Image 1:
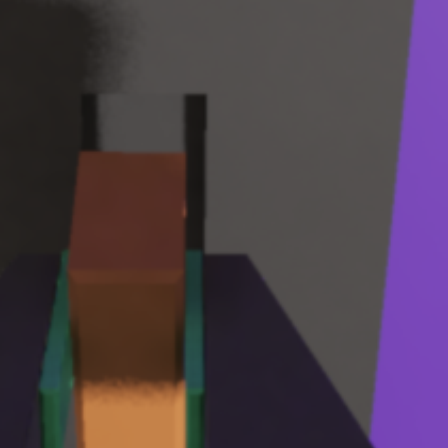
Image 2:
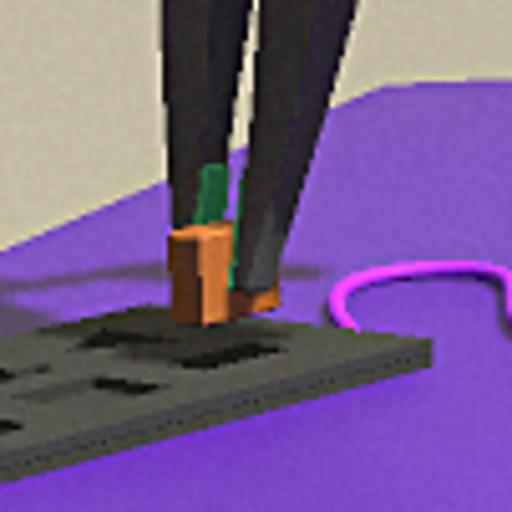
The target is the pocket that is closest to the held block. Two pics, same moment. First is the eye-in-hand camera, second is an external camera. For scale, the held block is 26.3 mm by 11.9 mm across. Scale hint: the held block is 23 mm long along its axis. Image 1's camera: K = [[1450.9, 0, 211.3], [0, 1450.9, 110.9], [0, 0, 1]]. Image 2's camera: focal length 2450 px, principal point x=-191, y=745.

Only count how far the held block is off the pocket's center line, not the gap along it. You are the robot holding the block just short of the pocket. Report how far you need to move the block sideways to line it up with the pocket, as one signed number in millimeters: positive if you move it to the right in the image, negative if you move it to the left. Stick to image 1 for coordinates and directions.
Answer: +0.9 mm
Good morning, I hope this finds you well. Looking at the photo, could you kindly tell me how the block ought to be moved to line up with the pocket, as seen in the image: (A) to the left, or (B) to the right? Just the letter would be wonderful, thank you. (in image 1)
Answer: B
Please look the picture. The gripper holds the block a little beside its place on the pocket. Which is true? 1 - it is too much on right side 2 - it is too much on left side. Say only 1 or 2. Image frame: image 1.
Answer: 2
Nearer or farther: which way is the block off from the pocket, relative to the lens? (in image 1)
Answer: Nearer
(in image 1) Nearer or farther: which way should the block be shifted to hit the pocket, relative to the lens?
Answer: Farther
